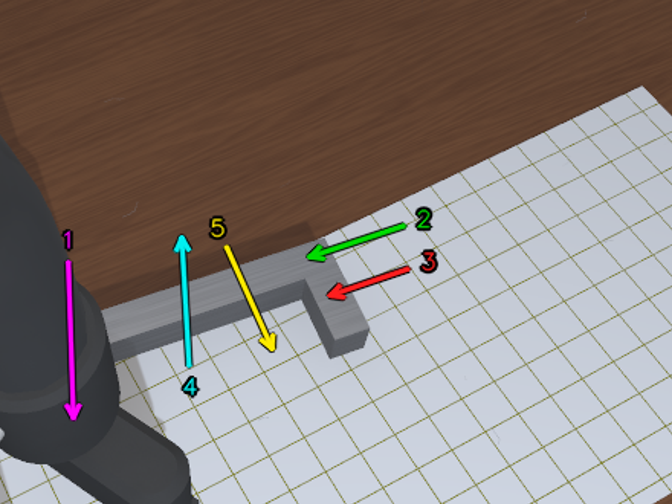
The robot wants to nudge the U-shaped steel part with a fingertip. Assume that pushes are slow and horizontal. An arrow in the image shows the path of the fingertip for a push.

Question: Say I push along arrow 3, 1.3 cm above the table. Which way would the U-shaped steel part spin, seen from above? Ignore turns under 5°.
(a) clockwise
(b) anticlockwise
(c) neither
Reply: c
